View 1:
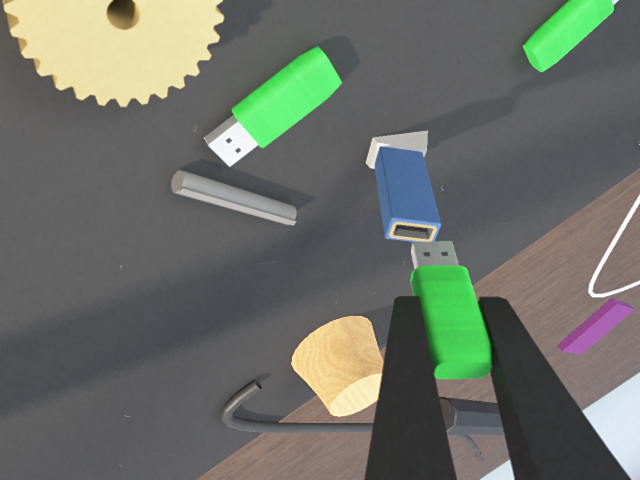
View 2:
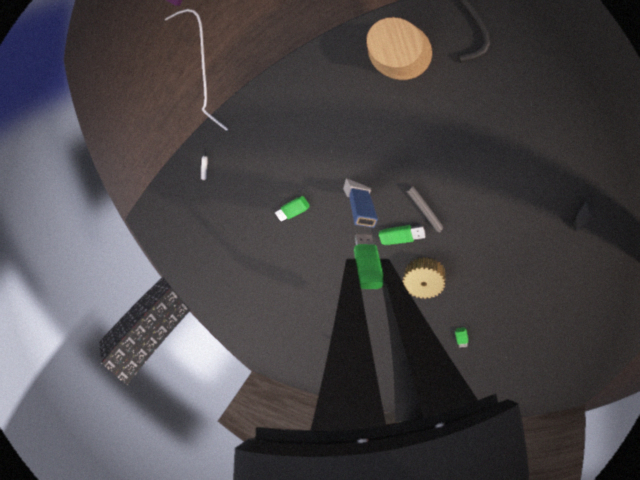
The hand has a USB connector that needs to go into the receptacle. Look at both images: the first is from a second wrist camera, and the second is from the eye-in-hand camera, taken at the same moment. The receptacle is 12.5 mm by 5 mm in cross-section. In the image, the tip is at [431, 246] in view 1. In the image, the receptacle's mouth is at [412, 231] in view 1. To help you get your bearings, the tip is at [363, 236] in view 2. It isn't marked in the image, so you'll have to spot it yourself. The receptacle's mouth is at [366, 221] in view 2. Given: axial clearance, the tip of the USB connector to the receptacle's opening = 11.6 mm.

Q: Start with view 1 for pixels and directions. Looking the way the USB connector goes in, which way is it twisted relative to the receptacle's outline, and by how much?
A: Counterclockwise, 8.8°
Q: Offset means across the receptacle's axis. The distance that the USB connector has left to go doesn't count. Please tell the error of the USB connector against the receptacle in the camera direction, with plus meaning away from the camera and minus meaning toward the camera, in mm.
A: -3.6 mm
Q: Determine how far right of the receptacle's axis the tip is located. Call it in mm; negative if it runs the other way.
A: 4.6
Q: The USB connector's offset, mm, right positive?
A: 4.6 mm
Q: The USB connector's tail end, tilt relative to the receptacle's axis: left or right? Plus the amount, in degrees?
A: right, 0.9°
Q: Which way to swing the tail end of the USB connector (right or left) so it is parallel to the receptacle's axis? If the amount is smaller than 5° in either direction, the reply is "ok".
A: ok
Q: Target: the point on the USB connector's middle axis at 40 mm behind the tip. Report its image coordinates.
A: [459, 355]
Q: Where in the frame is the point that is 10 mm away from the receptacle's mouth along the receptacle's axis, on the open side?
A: [417, 253]
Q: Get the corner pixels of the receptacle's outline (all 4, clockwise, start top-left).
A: [396, 223], [433, 228], [429, 239], [392, 235]
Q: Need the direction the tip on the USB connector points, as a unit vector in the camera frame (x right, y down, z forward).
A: [-0.03, -0.69, 0.73]
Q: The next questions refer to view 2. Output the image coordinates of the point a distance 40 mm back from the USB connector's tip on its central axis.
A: [370, 280]
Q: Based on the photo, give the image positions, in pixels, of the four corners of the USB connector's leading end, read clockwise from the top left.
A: [355, 234], [371, 234], [370, 239], [355, 238]
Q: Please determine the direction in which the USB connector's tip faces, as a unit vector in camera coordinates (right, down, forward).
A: [0.02, -0.68, 0.73]
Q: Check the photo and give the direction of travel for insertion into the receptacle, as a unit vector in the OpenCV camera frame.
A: [0.01, -0.68, 0.73]
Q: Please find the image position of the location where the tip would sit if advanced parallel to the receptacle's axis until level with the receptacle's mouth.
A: [361, 226]
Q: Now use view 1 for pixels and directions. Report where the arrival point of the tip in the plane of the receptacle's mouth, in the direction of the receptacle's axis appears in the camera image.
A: [425, 220]
